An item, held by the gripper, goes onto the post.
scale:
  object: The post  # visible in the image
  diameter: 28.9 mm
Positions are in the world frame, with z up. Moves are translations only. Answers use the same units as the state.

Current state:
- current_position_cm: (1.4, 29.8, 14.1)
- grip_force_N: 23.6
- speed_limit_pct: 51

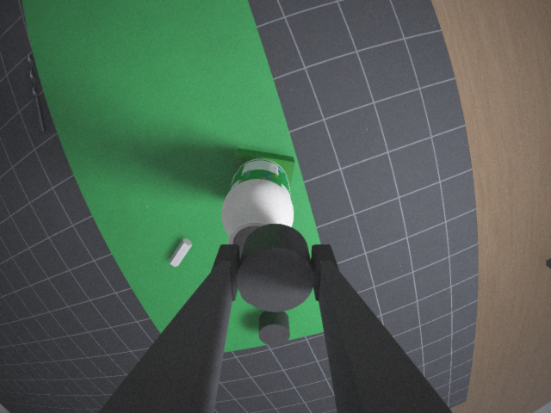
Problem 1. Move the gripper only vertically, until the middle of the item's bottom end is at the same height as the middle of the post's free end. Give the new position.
(1.4, 29.8, 13.3)

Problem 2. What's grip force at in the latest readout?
23.6 N

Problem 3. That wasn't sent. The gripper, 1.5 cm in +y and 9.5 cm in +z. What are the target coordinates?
(1.4, 31.3, 23.6)
